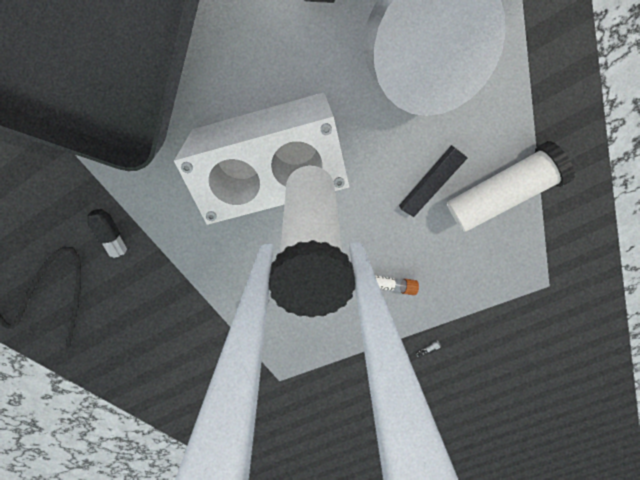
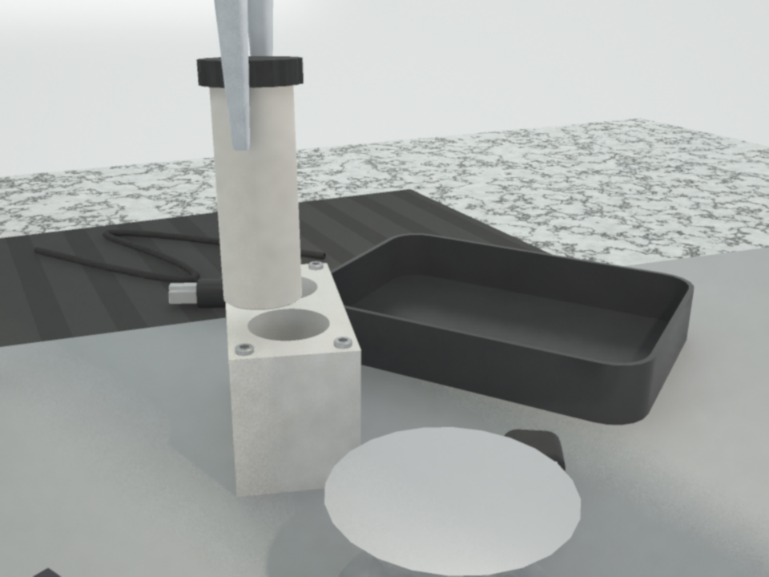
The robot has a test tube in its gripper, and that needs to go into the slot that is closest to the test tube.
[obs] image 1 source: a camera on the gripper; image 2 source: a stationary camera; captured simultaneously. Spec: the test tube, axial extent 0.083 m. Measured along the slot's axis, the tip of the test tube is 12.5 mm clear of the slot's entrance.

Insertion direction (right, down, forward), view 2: [-0.01, 0.93, 0.35]

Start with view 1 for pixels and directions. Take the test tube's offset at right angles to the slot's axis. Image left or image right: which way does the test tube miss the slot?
Image right

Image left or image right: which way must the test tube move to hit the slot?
Image left
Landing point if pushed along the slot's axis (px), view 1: (308, 177)
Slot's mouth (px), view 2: (288, 324)
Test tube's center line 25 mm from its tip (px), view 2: (259, 230)
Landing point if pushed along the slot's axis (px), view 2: (264, 330)
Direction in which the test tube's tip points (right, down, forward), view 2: [0.01, 0.95, 0.30]

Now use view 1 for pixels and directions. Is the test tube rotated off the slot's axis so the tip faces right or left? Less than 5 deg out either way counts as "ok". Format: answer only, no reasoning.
ok

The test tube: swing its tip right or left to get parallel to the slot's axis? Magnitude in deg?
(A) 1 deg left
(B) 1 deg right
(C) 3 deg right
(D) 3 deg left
D
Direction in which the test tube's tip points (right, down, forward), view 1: [-0.03, -0.59, 0.80]
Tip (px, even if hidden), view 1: (310, 187)
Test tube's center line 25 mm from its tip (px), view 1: (310, 210)

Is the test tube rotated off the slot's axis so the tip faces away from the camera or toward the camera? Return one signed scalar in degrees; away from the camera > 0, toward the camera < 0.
-1
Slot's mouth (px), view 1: (296, 166)
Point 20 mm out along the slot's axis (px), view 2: (287, 273)

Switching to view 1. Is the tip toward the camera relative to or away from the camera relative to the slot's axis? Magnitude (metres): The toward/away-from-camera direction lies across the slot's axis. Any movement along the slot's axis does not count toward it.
Away, 0.008 m
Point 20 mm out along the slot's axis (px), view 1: (298, 181)
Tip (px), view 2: (263, 298)

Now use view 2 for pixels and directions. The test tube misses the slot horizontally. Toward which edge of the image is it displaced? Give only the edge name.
left

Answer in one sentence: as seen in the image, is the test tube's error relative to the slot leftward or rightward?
Its error is leftward.
